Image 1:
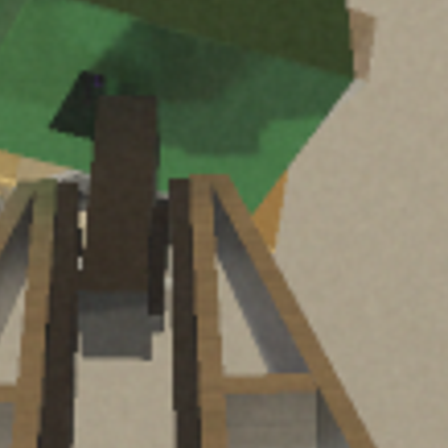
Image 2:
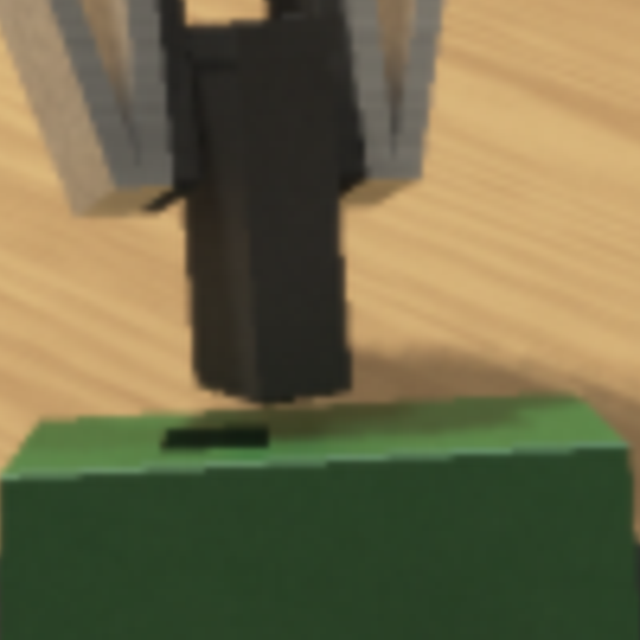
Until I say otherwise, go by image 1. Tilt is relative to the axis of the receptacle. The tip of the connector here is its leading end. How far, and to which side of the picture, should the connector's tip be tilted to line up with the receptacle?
2° to the left
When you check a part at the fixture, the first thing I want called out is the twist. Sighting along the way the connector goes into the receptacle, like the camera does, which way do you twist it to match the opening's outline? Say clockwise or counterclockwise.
clockwise
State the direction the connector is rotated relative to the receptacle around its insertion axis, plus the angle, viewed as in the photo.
counterclockwise, 24°
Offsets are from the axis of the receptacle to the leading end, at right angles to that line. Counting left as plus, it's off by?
-3.5 mm
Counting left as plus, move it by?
3.5 mm
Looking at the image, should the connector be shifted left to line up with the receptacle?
Yes
